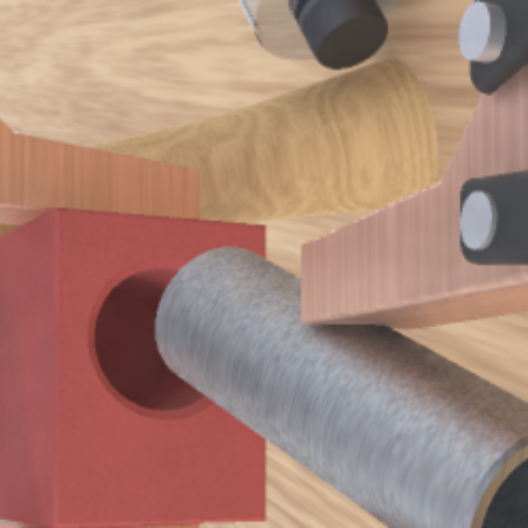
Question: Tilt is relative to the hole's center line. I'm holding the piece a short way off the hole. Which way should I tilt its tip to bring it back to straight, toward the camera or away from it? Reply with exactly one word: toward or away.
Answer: away
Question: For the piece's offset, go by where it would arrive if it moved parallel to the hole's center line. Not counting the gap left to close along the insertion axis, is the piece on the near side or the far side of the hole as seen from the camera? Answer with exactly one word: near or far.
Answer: near
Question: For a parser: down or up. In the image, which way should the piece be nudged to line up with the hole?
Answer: down
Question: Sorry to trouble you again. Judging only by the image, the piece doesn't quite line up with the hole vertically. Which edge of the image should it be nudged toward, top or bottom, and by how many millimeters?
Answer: Bottom, 1.4 mm
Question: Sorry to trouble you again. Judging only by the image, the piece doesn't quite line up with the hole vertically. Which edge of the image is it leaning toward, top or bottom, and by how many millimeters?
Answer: Top, 1.4 mm
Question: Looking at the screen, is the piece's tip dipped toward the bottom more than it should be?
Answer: No
